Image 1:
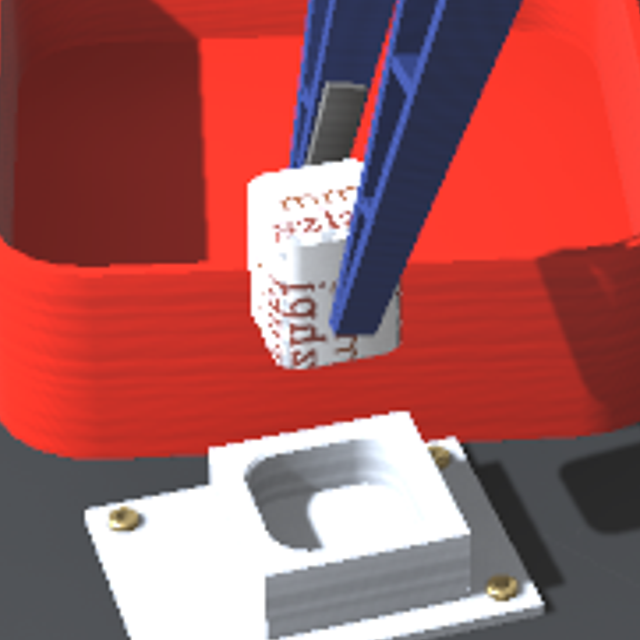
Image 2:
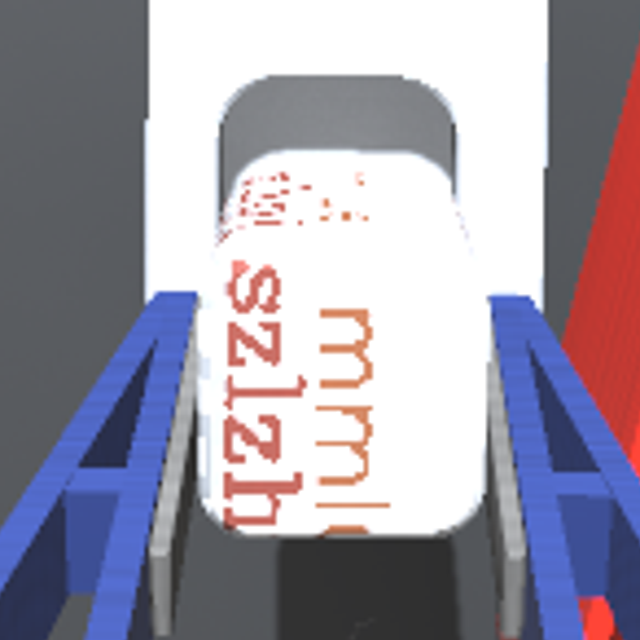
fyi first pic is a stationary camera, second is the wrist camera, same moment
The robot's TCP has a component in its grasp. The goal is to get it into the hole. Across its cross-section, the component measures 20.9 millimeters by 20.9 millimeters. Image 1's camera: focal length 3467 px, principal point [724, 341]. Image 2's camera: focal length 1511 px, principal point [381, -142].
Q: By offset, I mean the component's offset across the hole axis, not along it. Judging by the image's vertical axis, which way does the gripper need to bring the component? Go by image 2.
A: Down
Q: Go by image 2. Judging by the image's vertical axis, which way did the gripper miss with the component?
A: Up
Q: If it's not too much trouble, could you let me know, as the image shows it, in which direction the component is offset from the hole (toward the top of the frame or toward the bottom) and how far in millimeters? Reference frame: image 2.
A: Toward the top of the frame, 1 mm
